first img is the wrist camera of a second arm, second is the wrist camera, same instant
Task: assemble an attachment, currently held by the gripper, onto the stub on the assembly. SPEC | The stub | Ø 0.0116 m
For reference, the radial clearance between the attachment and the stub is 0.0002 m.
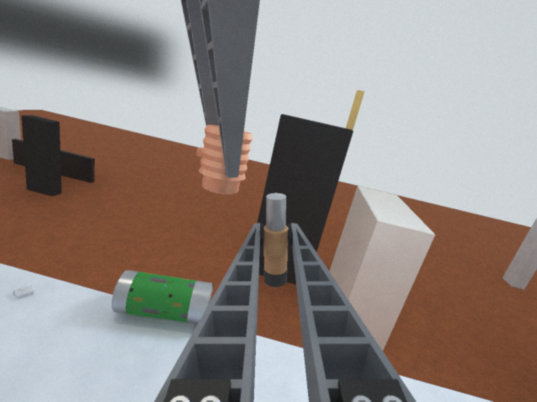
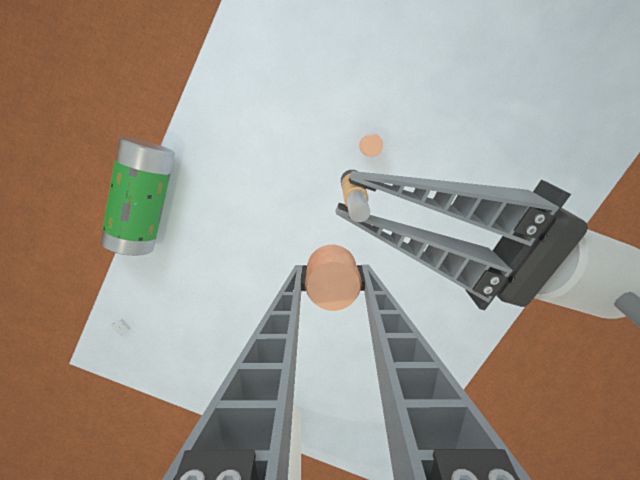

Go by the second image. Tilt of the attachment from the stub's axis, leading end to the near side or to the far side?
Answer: Far side

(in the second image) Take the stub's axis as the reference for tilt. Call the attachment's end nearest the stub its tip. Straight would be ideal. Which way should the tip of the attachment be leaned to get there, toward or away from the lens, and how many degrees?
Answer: Toward the lens, 12°

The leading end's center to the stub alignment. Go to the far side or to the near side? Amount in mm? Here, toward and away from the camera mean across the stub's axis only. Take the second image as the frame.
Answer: Near side, 27.1 mm

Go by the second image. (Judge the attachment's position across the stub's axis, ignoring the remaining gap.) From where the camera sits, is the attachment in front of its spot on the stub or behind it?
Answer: behind

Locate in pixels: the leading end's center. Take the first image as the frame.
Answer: (220, 188)

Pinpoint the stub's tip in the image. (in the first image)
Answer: (276, 196)

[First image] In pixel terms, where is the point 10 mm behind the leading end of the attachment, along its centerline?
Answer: (222, 172)

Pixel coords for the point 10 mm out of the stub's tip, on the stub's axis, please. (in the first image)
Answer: (276, 180)

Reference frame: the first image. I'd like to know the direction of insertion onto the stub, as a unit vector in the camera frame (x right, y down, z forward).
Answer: [0.00, 0.94, 0.35]

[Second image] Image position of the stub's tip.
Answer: (359, 212)

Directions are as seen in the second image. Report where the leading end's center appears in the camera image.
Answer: (331, 263)

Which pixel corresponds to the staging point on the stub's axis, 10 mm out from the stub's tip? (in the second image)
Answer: (361, 219)

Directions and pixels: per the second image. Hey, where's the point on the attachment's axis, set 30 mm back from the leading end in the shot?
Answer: (333, 283)

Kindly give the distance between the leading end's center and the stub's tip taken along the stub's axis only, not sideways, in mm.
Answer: 3.7 mm

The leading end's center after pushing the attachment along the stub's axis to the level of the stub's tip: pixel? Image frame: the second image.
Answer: (330, 259)

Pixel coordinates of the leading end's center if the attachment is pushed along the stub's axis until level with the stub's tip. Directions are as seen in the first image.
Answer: (220, 194)
